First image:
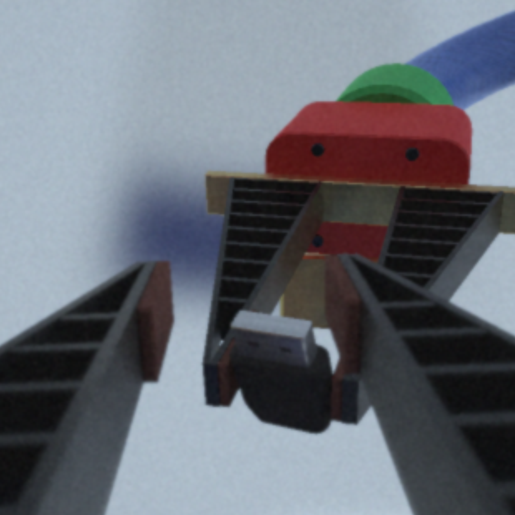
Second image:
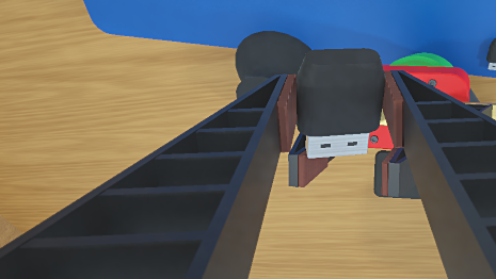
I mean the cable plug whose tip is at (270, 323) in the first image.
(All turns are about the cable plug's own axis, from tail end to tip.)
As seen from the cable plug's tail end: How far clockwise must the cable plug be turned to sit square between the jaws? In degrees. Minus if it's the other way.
10
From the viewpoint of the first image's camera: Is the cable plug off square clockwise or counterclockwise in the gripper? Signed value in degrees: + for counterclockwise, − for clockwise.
-10
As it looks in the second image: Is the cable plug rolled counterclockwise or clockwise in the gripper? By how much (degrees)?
counterclockwise, 10 deg
